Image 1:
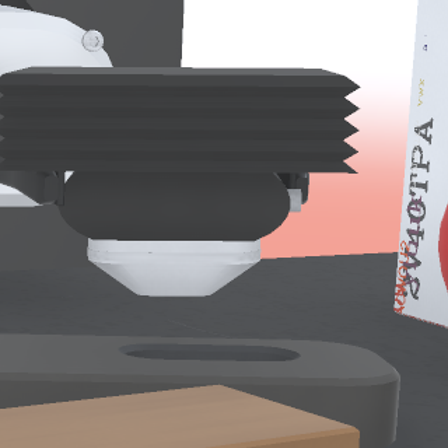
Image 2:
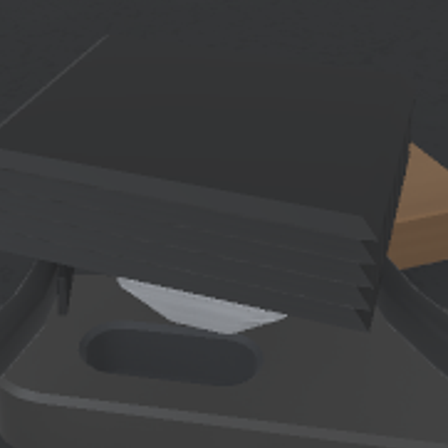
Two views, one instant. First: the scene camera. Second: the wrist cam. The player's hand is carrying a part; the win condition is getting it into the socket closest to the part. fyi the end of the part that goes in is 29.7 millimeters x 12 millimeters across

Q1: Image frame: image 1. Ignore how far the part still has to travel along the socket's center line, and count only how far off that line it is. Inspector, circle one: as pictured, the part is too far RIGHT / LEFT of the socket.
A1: Left

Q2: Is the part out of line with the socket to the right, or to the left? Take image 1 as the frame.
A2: left

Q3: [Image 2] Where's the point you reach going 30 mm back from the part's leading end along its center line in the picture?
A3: (208, 153)

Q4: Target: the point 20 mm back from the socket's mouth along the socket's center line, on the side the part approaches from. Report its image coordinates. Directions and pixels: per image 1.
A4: (215, 237)

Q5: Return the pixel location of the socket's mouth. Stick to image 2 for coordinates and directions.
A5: (170, 351)

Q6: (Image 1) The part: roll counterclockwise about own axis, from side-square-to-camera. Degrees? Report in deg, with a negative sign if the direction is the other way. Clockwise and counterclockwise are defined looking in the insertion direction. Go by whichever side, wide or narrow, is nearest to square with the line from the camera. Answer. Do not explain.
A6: 0

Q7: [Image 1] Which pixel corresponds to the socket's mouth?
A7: (209, 352)

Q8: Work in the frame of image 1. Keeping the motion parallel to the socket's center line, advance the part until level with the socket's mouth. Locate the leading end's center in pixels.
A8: (171, 348)

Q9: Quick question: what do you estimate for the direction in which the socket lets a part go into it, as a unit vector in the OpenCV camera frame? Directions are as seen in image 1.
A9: [-0.05, 0.97, 0.22]

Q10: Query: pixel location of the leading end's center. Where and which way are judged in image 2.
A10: (203, 318)

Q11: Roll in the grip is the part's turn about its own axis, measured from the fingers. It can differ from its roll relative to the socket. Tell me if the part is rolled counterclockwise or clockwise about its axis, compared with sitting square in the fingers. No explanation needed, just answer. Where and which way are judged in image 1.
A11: clockwise

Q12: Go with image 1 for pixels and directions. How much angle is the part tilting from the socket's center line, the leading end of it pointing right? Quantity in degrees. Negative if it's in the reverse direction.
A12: 2

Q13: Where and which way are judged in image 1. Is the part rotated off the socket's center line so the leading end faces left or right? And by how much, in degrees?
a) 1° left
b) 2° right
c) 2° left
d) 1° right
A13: b

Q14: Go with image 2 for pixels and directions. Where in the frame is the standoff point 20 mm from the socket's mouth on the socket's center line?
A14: (167, 249)

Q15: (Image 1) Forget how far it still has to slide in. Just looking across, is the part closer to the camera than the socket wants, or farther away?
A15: farther away

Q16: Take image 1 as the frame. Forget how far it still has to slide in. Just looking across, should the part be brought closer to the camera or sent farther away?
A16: closer

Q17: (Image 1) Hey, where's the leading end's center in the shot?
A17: (173, 293)

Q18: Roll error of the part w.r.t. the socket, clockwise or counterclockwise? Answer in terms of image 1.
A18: clockwise

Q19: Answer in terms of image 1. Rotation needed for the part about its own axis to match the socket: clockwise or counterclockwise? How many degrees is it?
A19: counterclockwise, 8°

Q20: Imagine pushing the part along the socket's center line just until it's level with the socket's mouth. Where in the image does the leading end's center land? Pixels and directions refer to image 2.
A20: (203, 367)

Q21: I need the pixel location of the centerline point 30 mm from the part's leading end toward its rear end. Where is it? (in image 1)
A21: (174, 118)

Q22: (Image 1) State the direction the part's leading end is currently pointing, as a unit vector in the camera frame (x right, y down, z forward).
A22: [-0.01, 0.97, 0.23]
